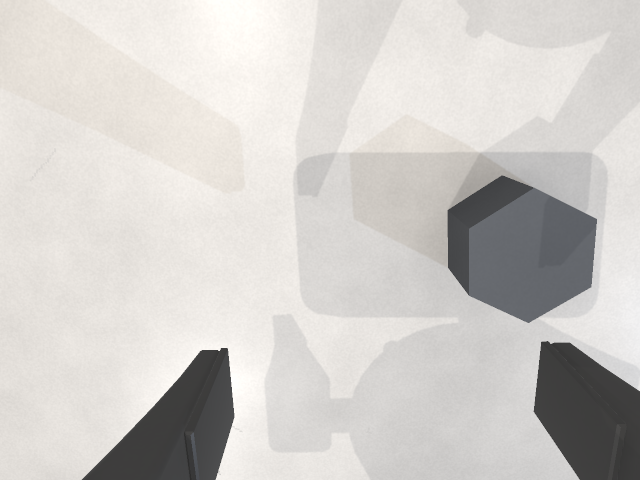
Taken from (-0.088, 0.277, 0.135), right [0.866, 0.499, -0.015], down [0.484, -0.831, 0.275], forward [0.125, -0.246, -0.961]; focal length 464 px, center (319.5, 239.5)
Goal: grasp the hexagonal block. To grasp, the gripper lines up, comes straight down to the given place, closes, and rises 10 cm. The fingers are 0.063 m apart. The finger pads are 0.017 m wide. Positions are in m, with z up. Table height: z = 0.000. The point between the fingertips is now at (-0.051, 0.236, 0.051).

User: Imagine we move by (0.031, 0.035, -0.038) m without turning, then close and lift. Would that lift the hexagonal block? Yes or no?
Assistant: Yes
